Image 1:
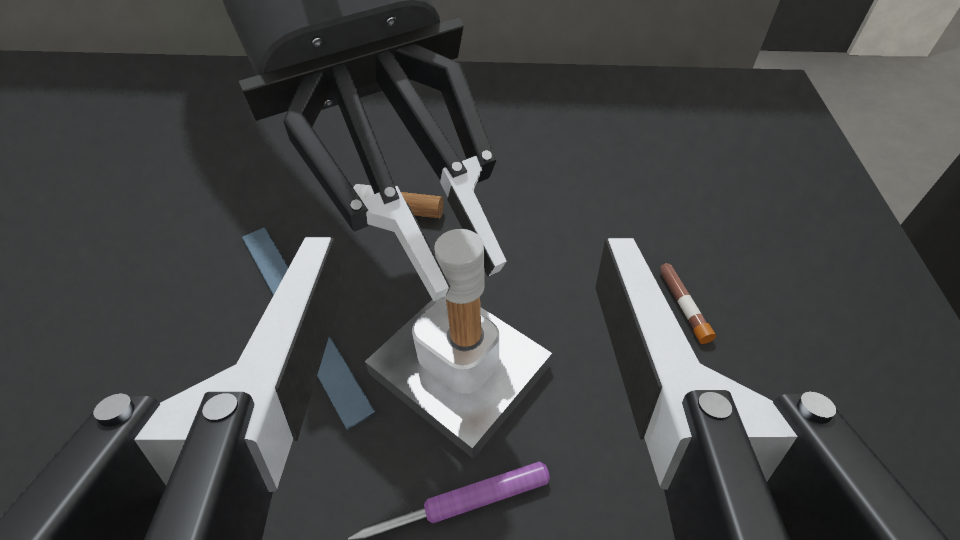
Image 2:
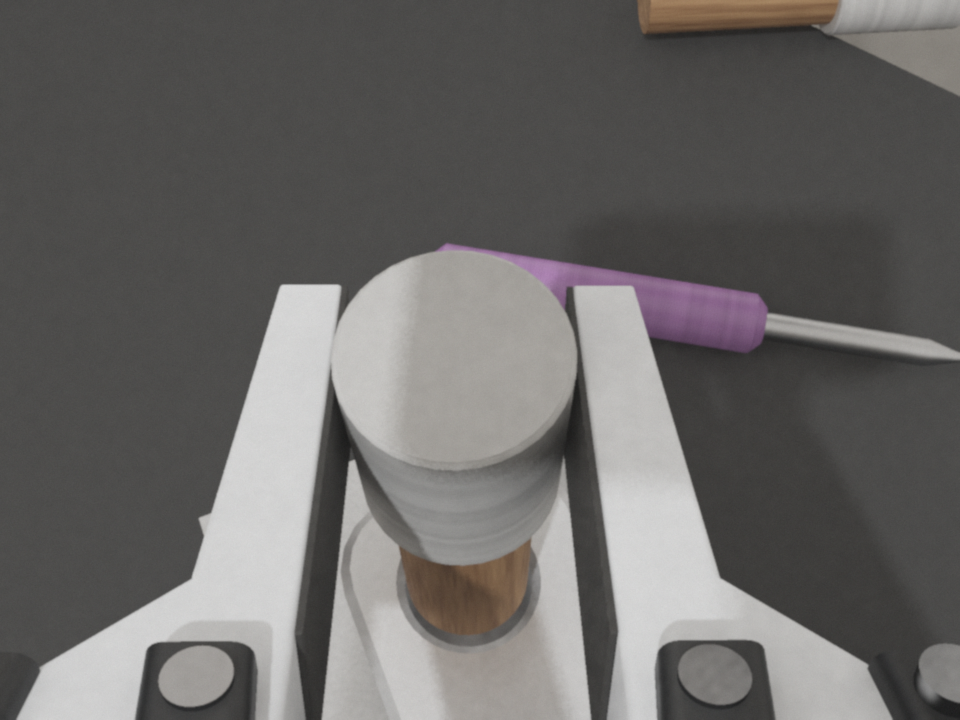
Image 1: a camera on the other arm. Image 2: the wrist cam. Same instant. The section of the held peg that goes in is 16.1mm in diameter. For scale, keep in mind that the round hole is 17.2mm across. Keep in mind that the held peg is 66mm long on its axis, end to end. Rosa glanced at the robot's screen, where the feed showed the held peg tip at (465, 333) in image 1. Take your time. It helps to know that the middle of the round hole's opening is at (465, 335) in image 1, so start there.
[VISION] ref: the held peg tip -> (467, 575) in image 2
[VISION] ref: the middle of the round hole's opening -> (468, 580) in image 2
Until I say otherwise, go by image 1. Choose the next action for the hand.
It's lined up and straight, so slide it straight in.
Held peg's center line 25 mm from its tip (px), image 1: (463, 304)
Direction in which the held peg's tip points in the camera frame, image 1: [0.02, 0.65, 0.76]
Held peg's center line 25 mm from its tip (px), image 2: (463, 513)
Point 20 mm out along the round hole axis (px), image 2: (466, 534)
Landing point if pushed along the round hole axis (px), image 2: (467, 578)
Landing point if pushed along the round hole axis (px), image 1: (465, 335)

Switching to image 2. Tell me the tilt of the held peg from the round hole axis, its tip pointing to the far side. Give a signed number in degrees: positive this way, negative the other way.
0

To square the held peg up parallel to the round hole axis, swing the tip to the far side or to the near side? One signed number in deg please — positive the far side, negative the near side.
0

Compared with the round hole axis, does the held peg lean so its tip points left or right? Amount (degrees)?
0°
